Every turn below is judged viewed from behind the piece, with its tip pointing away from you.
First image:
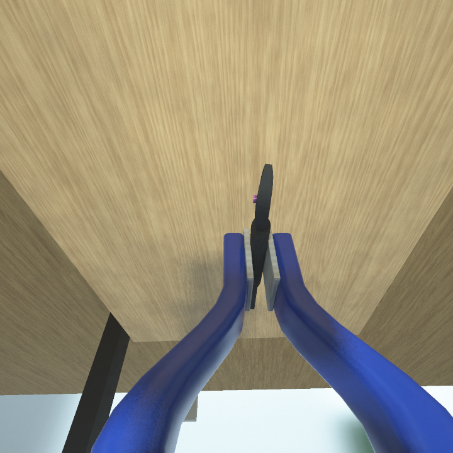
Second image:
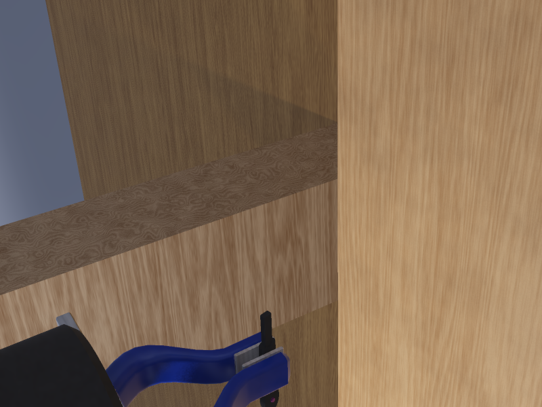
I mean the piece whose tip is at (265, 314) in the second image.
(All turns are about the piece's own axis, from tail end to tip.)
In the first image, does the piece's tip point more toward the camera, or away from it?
away
